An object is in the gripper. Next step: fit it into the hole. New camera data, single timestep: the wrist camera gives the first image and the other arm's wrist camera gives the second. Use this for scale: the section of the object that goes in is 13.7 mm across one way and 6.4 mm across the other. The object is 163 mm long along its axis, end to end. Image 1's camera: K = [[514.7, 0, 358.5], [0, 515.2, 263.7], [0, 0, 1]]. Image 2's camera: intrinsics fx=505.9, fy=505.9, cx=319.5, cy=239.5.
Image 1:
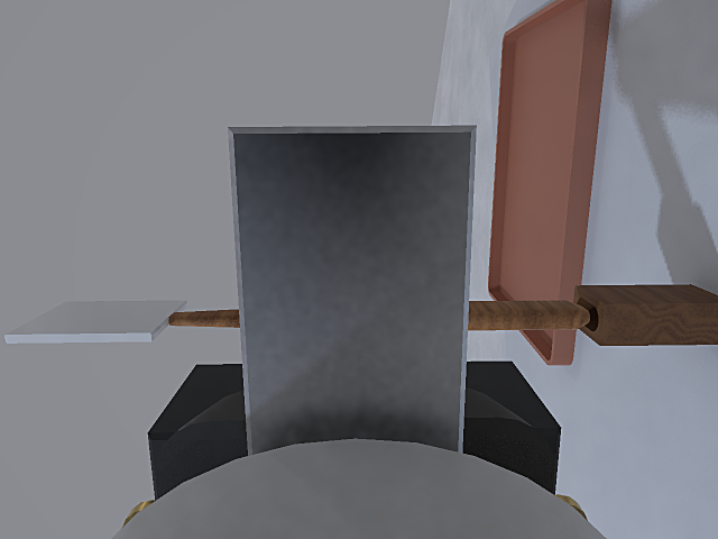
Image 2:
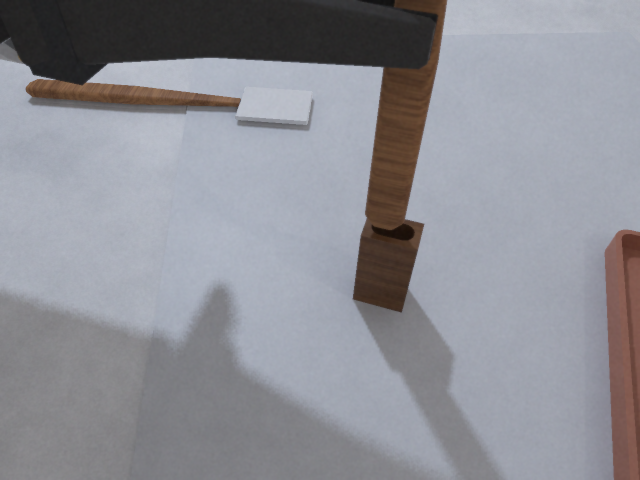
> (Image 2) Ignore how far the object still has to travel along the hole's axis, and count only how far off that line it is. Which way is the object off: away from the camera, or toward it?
toward

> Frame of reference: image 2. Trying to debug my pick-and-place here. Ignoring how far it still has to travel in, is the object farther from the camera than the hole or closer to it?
Closer

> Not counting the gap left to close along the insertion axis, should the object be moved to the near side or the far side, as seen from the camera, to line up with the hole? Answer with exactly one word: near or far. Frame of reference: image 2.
far

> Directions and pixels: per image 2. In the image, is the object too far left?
Yes

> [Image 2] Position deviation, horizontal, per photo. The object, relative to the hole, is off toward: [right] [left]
Left
